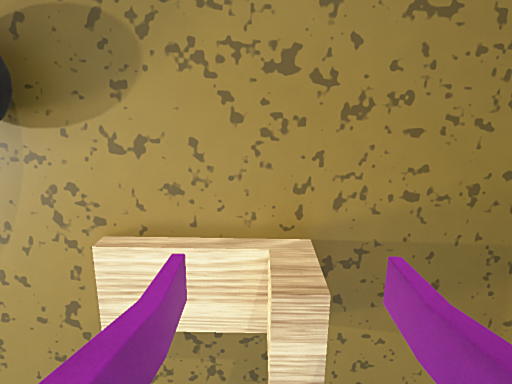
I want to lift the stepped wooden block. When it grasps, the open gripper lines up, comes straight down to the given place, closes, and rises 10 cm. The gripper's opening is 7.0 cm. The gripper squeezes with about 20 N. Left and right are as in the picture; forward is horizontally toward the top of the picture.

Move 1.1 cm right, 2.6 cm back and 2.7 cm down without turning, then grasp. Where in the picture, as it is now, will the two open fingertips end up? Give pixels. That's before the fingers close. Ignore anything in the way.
(226, 300) and (384, 303)

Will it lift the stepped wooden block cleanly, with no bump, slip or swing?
No.

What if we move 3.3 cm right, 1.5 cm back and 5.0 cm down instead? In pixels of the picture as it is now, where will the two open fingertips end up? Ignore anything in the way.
(273, 255) and (413, 257)

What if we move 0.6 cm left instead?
(170, 277) and (369, 280)

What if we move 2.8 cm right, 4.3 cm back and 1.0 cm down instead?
(264, 361) and (435, 364)

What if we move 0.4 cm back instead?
(186, 288) and (384, 291)

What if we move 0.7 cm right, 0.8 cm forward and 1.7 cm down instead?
(210, 238) and (389, 240)

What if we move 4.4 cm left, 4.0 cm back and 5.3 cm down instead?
(127, 296) and (259, 298)

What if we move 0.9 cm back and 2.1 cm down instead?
(197, 272) and (366, 274)
